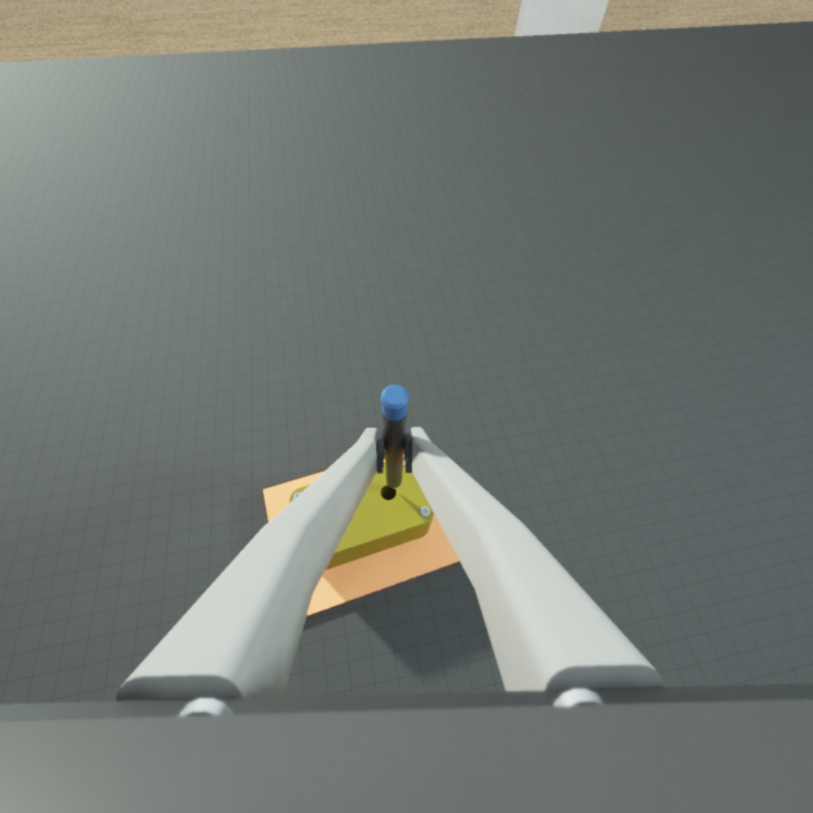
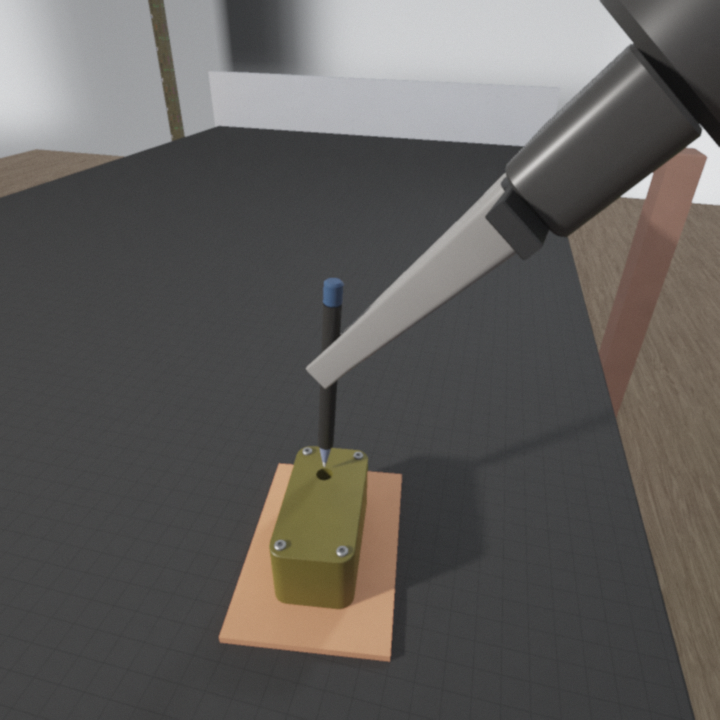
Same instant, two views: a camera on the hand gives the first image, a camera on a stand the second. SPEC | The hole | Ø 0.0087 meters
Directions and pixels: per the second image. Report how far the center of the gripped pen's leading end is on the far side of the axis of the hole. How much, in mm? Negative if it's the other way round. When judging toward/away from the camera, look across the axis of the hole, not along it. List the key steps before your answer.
The second image: bottom at [324, 466], hole at [324, 474]
The first image: bottom at [394, 488], hole at [388, 492]
Let g be the gap along the axis, d the offset away from the second image's camera, and s the offset to the right in the second image
s ≈ 0.2 mm
In the second image it looks 3.9 mm out along the axis: 0.7 g + 0.71 d = 3.9
In the first image it looks 3.0 mm across the axis (right is positive): 0.9 d + 0.44 s = 3.0
Solving: g = 2.3 mm, d = 3.2 mm
Answer: 3.2
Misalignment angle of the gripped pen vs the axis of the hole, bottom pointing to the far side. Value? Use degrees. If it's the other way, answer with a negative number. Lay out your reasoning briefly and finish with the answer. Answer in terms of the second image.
Bottom at [324, 466]
50 mm back along its center line: [328, 391]
If it were straight, that would be at [322, 389]
The difference has a component of 1.8 px to the near side
At about 1.25 px/mm, that's 1.8 / 1.25 = 1.4 mm
Its top leans asin(1.4 / 50) = 2° that way, so its bottom points to the far side
Answer: 2
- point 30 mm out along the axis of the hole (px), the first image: [387, 472]
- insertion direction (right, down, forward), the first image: [-0.03, 0.49, 0.87]
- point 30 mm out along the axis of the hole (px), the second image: [323, 430]
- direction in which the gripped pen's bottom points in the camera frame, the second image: [-0.08, 0.83, 0.55]
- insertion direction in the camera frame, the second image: [-0.02, 0.85, 0.53]
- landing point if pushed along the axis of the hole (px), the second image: [324, 469]
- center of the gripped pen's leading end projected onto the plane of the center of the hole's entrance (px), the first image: [394, 489]
